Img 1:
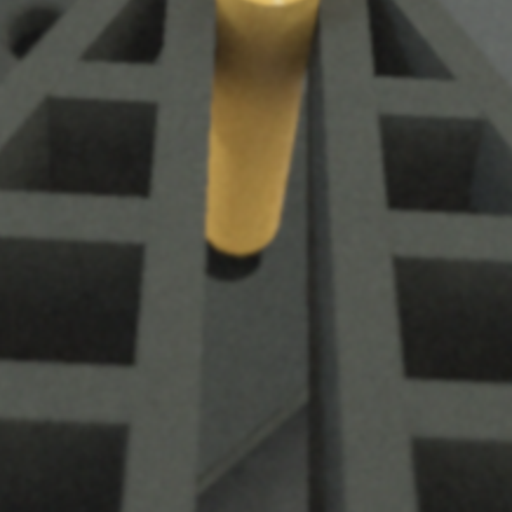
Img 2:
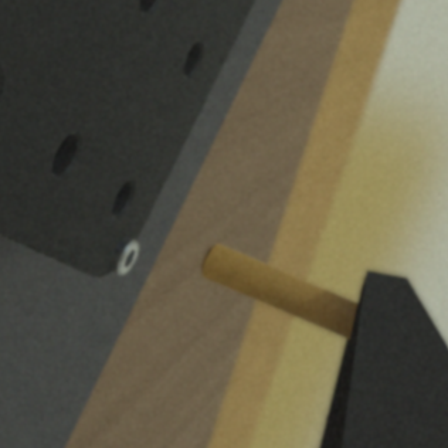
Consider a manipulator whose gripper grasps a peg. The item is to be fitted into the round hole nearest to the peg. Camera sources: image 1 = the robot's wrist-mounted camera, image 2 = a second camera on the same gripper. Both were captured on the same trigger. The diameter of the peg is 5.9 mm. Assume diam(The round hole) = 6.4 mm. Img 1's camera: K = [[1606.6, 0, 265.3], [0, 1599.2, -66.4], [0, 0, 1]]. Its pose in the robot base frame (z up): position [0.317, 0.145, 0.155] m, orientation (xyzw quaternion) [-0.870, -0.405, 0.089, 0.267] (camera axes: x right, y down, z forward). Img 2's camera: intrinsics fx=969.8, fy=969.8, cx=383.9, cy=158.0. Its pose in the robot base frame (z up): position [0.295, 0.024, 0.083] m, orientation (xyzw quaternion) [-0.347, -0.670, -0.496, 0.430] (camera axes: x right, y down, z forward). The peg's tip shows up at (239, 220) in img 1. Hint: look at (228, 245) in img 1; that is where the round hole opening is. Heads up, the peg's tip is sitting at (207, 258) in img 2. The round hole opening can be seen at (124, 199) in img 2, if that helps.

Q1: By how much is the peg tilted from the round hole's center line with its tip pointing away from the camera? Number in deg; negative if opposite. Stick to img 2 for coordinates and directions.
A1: 0
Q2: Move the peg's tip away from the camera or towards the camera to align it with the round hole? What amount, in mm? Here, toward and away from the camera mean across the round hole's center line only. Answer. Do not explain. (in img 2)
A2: Away, 3.7 mm
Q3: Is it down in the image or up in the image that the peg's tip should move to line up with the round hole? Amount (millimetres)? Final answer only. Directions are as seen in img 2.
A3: Up, 3.7 mm
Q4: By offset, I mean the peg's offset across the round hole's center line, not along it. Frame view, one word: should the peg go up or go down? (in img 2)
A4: up
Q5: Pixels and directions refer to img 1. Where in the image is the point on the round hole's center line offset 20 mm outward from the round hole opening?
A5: (239, 149)
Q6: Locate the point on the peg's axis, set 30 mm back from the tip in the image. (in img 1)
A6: (263, 28)
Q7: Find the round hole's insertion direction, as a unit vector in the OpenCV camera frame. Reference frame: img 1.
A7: [-0.06, 0.54, 0.84]
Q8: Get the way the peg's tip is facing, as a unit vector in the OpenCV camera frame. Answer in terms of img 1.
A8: [-0.06, 0.54, 0.84]
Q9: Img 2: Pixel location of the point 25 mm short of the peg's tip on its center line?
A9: (347, 318)
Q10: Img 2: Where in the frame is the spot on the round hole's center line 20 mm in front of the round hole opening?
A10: (229, 243)
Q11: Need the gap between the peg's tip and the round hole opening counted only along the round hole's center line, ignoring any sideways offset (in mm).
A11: 18.6 mm
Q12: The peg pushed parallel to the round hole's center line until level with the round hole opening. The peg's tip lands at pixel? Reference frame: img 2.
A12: (107, 216)
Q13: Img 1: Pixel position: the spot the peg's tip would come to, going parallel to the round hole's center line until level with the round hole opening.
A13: (228, 303)
